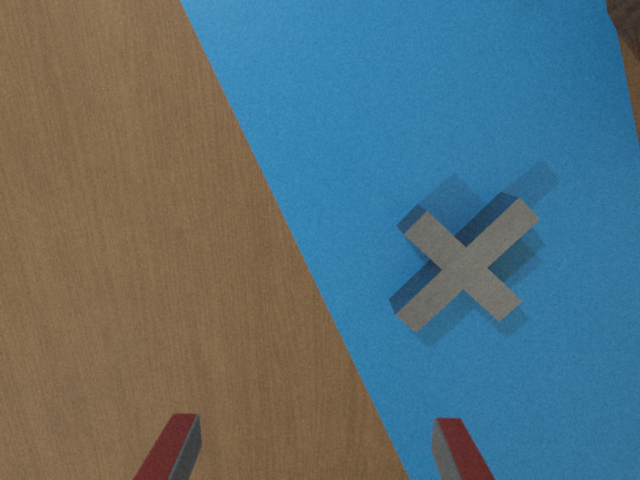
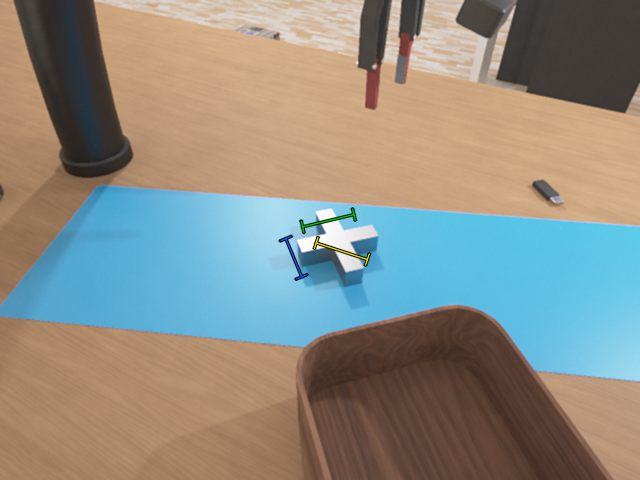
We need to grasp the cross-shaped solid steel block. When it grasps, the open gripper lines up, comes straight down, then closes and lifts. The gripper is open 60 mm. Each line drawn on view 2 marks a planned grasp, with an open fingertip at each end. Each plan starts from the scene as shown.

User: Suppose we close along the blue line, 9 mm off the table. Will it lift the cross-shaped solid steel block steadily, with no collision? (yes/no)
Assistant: no

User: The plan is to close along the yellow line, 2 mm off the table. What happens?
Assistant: It's held firmly, and lifts cleanly.
